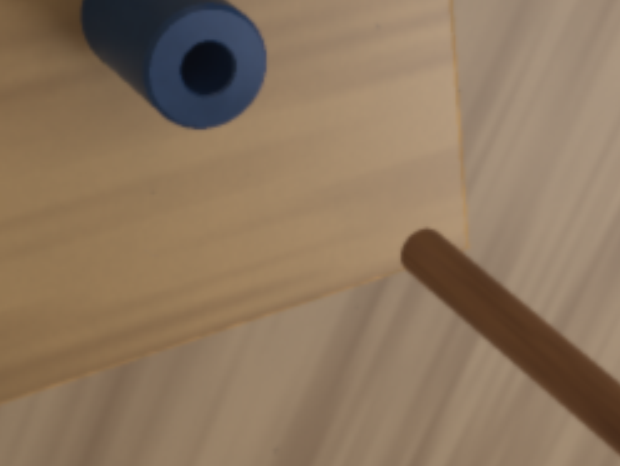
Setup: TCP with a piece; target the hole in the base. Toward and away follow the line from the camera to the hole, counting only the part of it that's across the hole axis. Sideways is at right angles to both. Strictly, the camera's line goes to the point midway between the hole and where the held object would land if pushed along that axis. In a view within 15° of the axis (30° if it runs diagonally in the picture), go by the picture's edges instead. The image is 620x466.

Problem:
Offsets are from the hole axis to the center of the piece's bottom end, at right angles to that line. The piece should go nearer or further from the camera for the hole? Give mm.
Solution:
Nearer, 19 mm.
